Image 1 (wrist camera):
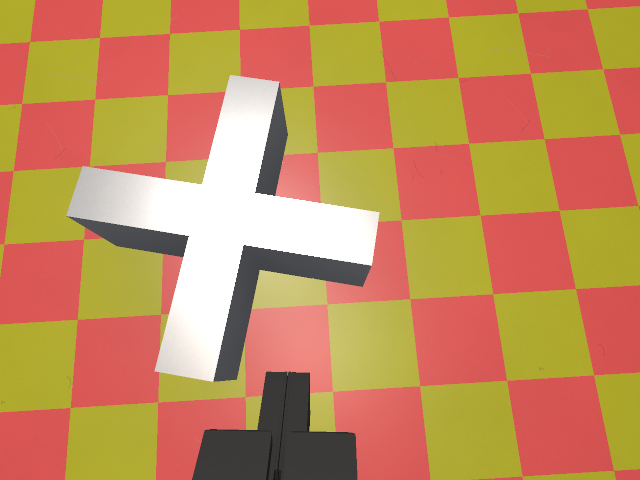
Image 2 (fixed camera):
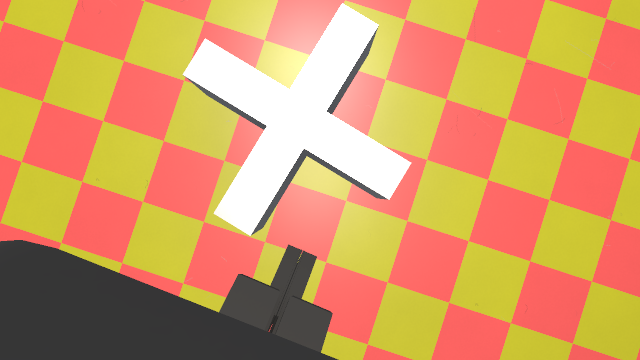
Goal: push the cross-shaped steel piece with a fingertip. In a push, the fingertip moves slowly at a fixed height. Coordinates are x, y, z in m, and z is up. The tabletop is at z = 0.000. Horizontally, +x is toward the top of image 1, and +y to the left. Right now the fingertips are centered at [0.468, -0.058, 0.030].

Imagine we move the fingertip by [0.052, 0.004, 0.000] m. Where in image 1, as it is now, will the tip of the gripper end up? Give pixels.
[278, 212]

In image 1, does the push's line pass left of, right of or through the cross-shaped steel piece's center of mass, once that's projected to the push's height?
Right of it

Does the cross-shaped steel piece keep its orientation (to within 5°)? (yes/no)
no

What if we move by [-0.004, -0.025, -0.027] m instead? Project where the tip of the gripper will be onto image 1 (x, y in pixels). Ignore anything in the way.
[371, 403]

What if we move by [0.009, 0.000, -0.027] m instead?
[295, 360]

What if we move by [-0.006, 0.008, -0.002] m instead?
[260, 417]

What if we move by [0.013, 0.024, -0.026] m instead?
[223, 350]
